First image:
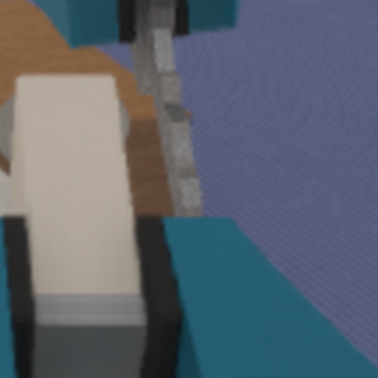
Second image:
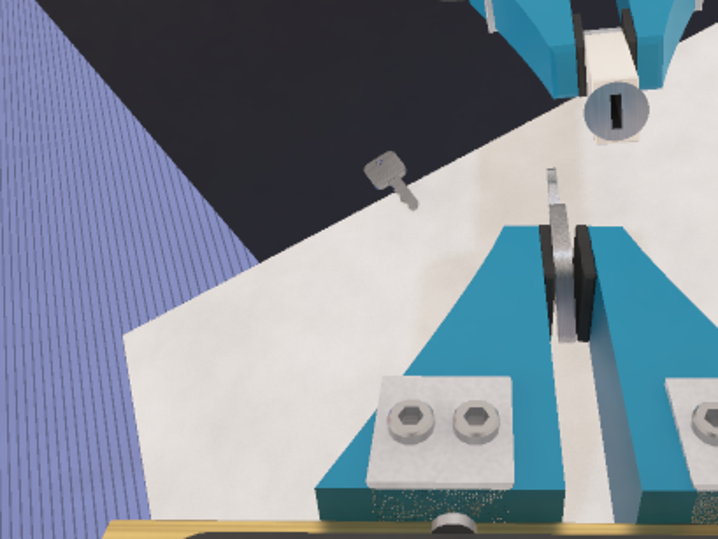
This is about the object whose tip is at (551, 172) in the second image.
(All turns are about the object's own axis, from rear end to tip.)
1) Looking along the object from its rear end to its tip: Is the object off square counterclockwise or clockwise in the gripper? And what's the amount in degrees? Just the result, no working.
6 degrees counterclockwise
